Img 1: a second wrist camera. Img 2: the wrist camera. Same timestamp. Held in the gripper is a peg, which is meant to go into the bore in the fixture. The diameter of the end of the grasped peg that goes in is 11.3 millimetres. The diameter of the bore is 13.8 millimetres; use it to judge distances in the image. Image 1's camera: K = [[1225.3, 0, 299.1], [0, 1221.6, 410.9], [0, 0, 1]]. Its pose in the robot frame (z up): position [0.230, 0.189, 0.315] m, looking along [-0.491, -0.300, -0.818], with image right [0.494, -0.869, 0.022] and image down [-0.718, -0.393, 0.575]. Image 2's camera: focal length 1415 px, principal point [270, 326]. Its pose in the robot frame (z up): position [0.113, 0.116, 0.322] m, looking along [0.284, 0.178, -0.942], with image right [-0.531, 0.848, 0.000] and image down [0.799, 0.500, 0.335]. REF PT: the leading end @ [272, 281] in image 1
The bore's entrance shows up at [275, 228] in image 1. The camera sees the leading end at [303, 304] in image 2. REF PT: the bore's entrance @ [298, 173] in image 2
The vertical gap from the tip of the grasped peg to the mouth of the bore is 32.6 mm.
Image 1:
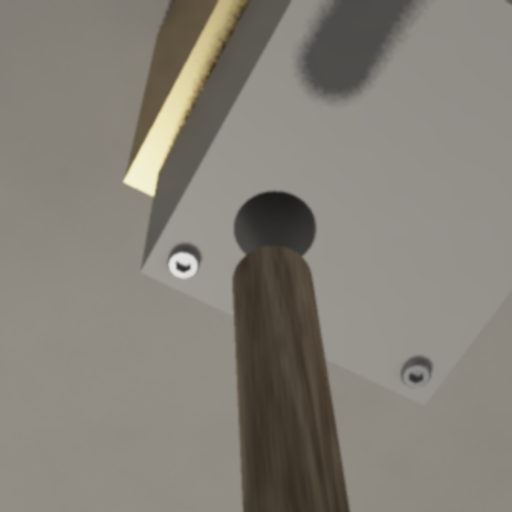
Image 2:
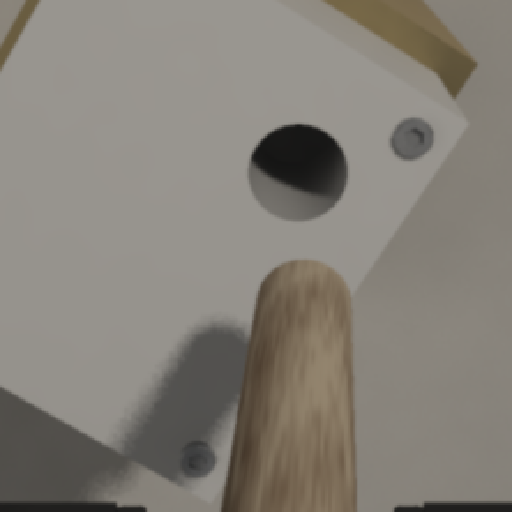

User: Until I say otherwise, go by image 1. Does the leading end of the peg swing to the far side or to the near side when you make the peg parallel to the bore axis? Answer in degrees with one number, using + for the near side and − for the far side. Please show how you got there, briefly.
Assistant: If it were straight, the peg would be seen about 29° from end-on
It's seen about 29° from end-on
Its back end leans 29 - 29 = 0°
Answer: 0

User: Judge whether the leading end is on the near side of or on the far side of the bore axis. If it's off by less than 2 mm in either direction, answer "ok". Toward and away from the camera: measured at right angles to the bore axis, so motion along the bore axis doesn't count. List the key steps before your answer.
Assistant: Image 1: leading end at [272, 281], bore at [275, 228]
Image 2: leading end at [303, 304], bore at [298, 173]
Let g be the gap along the axis, d the offset away from image 1's camera, and s the offset to the right in image 1
s ≈ -0.5 mm
In image 1 it looks 7.4 mm out along the axis: 0.45 g + 0.89 d = 7.4
In image 2 it looks 15.4 mm out along the axis: 0.23 g - 0.96 d - 0.13 s = 15.4
Solving: g = 32.6 mm, d = -8.2 mm
Answer: Near side

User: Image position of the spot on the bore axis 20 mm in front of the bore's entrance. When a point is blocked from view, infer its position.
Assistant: [275, 287]

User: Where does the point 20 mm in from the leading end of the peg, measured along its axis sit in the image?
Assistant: [280, 356]

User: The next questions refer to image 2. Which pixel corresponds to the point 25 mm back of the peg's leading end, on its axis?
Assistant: [298, 385]

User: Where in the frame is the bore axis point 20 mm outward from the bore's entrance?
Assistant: [301, 210]

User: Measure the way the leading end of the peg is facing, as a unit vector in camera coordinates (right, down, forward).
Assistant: [0.05, -0.34, 0.94]

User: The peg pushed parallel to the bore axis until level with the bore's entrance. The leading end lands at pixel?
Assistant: [298, 229]

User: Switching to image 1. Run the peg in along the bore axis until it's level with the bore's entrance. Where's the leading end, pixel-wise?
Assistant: [271, 184]

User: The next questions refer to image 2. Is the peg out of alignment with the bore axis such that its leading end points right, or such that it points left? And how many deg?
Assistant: 3 deg right

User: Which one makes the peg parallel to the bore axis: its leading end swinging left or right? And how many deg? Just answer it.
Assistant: 3 deg left
